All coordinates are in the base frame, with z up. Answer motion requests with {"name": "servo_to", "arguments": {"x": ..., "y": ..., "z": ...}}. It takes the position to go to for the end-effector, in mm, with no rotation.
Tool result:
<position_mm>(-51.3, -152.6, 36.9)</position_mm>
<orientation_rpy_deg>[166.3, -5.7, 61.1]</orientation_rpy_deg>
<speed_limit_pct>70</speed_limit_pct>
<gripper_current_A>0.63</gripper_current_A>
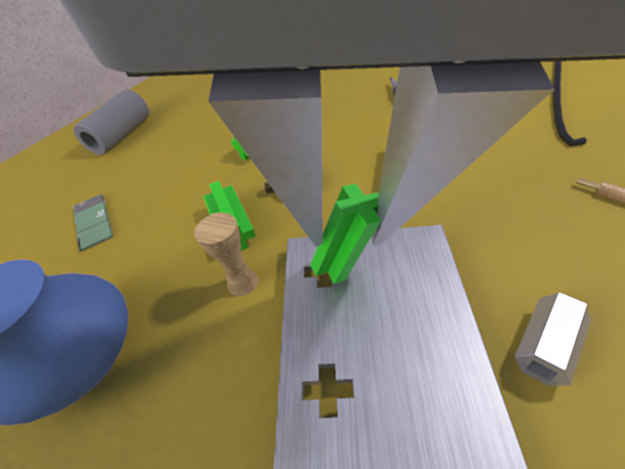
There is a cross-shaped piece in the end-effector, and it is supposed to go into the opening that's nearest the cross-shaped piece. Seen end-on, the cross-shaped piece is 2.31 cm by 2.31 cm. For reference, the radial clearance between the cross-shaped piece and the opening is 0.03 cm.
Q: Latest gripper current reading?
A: 0.63 A

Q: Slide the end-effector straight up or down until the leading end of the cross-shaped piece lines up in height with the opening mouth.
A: {"name": "servo_to", "arguments": {"x": -51.3, "y": -152.6, "z": 31.7}}

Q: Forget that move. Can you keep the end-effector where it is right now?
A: {"name": "servo_to", "arguments": {"x": -51.3, "y": -152.6, "z": 36.9}}
